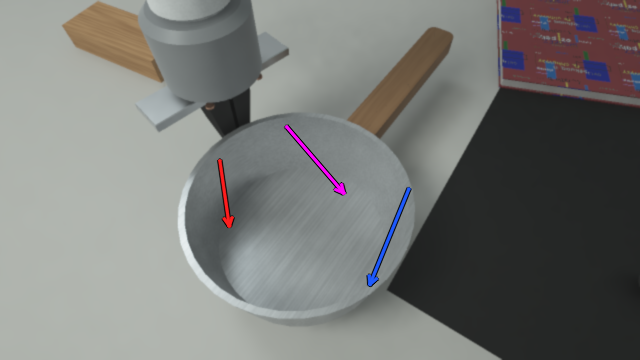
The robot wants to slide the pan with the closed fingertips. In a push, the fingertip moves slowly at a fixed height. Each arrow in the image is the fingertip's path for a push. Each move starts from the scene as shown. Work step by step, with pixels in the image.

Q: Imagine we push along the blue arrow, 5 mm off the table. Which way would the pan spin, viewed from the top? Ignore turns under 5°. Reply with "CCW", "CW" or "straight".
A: Center of mass: (309, 212)
Path: (408, 188) to (369, 284)
Looking along the push, its line passes 52 mm left of the center of mass.
Pushing on the left turns it clockwise.
Answer: CW

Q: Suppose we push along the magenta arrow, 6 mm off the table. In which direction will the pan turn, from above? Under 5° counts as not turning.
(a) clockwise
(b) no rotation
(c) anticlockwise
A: Center of mass: (309, 212)
Path: (286, 126) to (343, 192)
Looking along the push, its line passes 32 mm left of the center of mass.
Pushing on the left turns it clockwise.
Answer: a
